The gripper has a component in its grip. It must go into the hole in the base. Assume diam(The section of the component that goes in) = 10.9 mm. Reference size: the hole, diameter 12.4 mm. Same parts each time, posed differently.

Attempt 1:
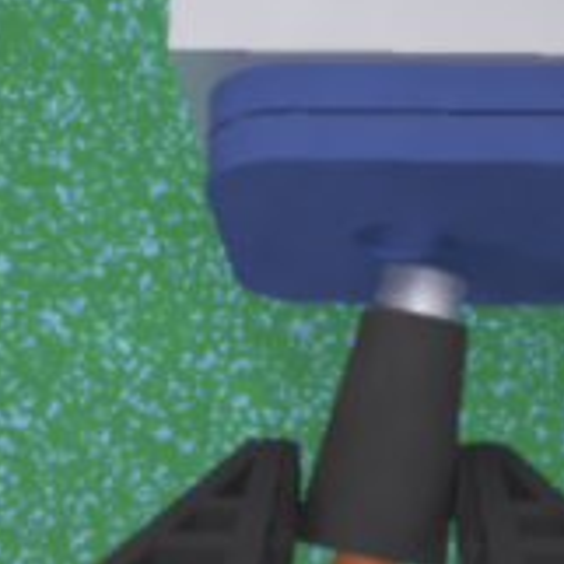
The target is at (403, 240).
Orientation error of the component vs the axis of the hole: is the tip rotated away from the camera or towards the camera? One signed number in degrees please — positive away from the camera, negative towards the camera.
-8.1
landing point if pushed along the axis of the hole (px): (425, 241)
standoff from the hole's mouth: 4 mm

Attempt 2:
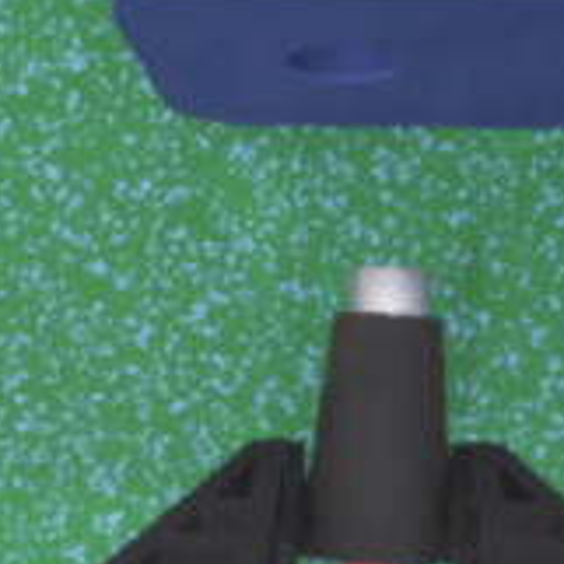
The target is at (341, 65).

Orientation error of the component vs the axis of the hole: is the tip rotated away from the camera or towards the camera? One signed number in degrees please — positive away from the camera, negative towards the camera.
-0.8
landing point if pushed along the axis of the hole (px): (393, 96)
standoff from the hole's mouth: 22 mm

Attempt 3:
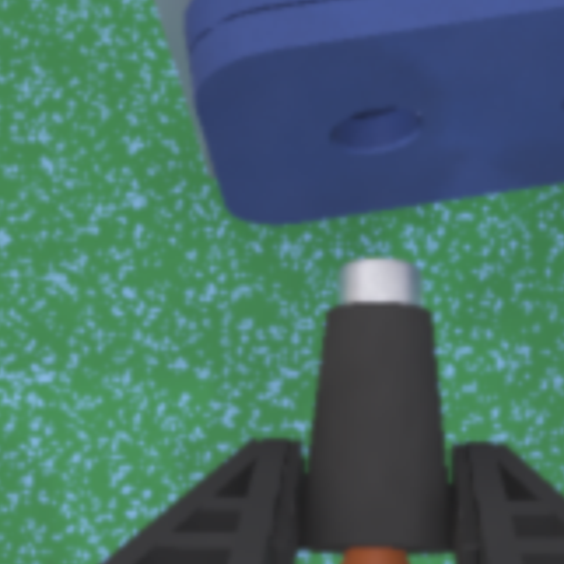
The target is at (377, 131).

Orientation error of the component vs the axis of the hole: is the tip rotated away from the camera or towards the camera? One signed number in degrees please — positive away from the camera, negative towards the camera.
-3.1
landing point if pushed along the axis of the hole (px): (353, 110)
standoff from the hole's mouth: 23 mm

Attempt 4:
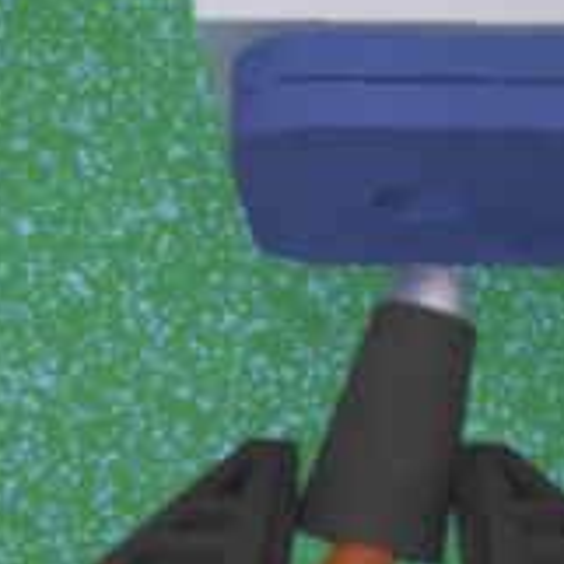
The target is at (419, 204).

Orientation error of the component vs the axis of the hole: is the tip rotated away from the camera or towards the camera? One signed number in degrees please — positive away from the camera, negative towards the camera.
0.8
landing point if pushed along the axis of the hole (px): (437, 202)
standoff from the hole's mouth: 10 mm

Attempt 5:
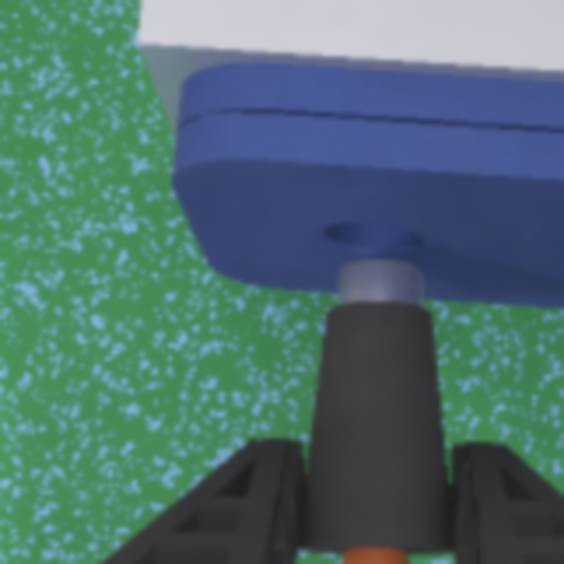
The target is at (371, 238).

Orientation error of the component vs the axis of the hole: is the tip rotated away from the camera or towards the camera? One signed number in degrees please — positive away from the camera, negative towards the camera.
0.4
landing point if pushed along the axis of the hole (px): (382, 243)
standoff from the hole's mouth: 4 mm

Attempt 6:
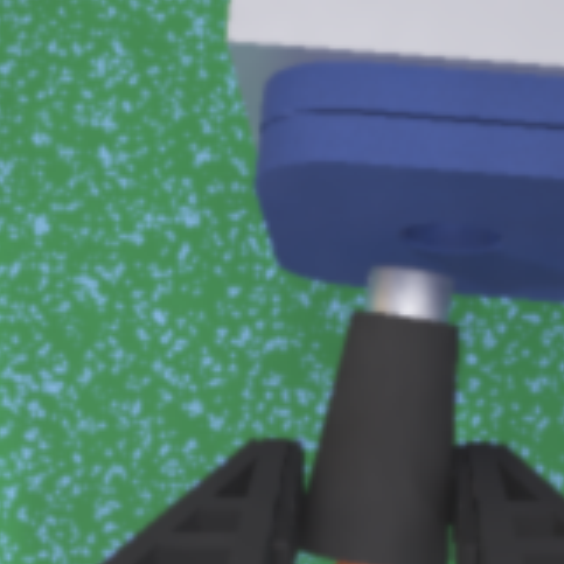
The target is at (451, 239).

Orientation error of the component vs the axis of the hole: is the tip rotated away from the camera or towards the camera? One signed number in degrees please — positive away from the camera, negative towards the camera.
-8.3
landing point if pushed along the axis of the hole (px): (415, 239)
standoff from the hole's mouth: 4 mm
